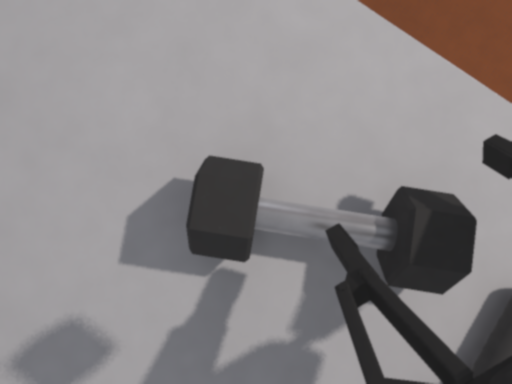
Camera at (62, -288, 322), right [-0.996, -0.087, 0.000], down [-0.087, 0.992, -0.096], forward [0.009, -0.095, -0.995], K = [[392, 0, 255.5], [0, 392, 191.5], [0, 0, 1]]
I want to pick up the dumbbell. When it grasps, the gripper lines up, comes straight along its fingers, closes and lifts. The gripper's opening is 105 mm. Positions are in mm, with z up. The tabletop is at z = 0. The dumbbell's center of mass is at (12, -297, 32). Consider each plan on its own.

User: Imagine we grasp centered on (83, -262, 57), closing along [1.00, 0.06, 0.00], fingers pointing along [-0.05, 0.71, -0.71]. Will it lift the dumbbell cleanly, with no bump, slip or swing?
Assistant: No

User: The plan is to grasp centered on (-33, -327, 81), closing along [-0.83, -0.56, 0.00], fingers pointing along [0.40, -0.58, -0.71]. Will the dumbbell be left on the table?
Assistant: Yes.

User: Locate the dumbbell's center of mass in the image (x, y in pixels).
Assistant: (324, 223)
